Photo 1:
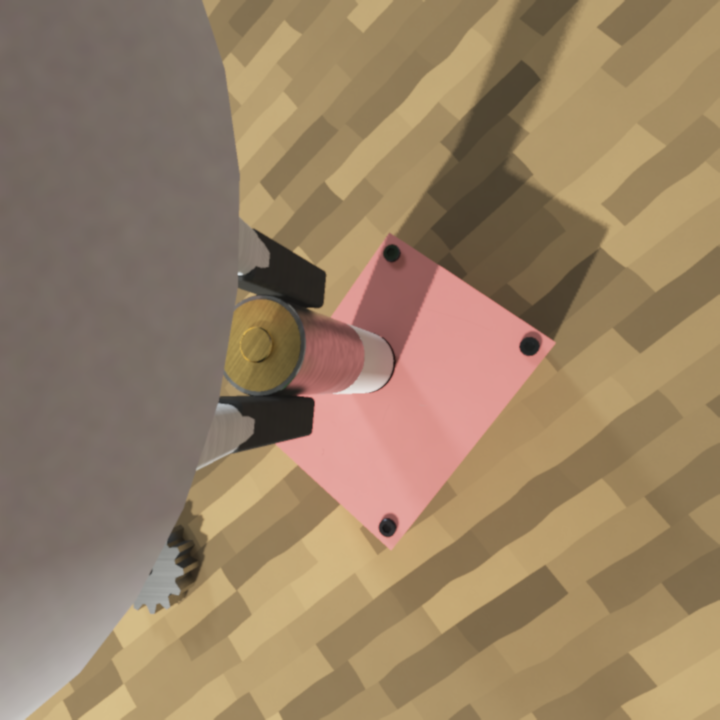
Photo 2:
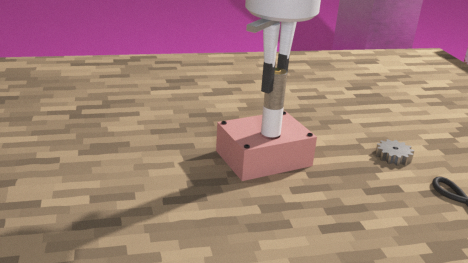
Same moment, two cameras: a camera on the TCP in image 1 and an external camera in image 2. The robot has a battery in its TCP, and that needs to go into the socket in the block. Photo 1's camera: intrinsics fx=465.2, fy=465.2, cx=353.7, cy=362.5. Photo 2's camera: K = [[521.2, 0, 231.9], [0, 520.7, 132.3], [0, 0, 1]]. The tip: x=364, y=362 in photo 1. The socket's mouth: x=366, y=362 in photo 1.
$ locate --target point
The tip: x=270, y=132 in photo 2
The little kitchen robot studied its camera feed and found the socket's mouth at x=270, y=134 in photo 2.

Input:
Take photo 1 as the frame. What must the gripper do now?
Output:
It's lined up and straight, so slide it straight in.
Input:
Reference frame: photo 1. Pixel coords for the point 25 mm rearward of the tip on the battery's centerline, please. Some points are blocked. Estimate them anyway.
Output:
x=338, y=358
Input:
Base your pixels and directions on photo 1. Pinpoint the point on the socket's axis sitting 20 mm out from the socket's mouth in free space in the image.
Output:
x=346, y=359
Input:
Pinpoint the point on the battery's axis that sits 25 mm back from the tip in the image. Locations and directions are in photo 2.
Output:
x=272, y=111
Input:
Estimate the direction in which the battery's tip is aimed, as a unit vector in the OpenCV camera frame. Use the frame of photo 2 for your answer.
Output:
[-0.06, 0.88, 0.47]
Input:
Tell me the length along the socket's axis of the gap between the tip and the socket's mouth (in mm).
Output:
2.3 mm
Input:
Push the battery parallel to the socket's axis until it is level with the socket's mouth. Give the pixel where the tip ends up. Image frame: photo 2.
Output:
x=270, y=134
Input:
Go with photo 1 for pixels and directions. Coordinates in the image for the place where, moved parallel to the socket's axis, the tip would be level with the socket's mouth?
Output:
x=366, y=362
